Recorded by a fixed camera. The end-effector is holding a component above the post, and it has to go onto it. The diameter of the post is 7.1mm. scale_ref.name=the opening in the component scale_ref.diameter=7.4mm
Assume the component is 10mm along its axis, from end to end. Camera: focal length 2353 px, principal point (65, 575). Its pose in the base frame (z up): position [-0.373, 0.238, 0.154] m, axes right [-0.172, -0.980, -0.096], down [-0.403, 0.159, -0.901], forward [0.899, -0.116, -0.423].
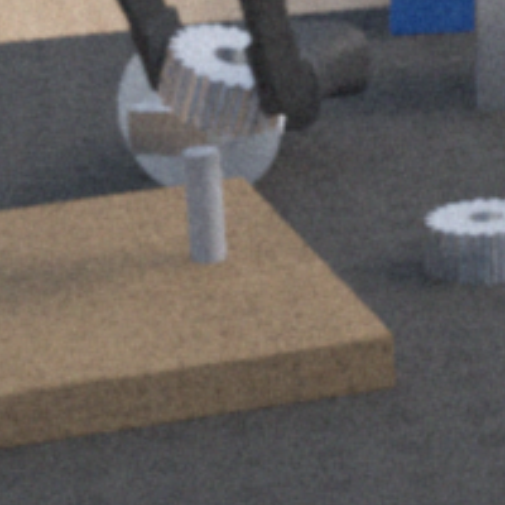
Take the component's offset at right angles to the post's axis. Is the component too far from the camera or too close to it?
Too close to the camera, by 7 mm.
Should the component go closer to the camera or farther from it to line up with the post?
Farther
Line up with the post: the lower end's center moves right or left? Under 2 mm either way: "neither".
Left
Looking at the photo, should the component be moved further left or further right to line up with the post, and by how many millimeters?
Further left, 4 mm
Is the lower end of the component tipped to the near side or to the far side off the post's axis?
Far side
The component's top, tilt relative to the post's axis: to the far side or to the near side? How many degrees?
Near side, 15 degrees
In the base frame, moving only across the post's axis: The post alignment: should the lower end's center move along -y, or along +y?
+y
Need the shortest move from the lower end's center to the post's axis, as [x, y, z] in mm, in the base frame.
[7.7, 2.6, 0.0]
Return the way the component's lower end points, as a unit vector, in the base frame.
[0.30, 0.24, -0.93]
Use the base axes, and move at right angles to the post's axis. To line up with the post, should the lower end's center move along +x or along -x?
+x
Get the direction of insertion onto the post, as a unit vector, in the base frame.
[0.00, 0.00, -1.00]
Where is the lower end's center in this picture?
(219, 105)
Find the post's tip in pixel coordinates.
(200, 151)
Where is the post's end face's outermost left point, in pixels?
(182, 152)
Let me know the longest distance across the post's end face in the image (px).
36 px
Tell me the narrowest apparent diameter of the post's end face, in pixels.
10 px
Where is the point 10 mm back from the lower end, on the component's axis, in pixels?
(231, 58)
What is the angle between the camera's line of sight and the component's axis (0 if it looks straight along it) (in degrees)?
63 degrees
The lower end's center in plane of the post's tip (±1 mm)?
No
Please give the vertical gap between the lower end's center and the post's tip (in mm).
10 mm
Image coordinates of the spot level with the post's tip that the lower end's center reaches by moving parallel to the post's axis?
(222, 158)
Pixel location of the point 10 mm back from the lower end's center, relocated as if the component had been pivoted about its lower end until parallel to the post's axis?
(215, 52)
